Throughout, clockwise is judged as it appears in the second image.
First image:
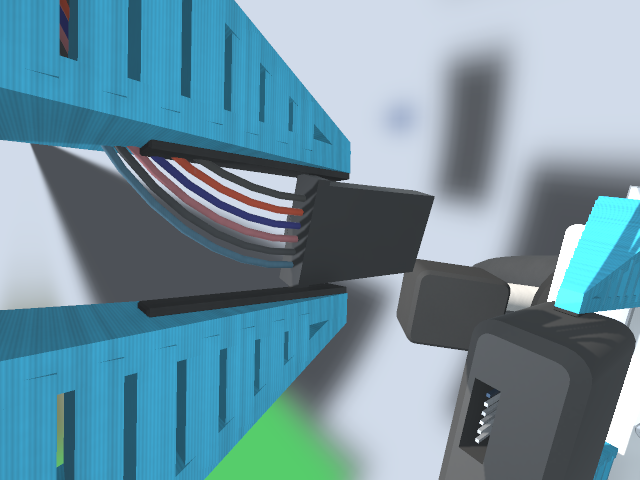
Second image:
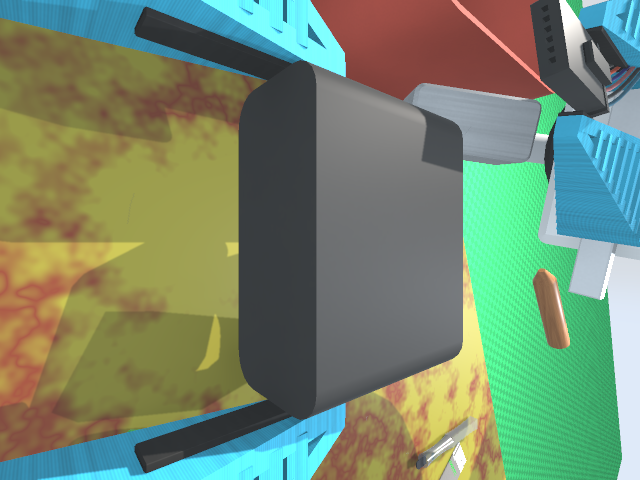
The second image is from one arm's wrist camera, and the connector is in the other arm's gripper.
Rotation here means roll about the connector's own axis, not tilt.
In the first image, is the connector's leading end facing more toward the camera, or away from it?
Away

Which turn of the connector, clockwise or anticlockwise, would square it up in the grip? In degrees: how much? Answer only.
Clockwise, 18 degrees

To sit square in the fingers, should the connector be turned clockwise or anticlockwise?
Clockwise
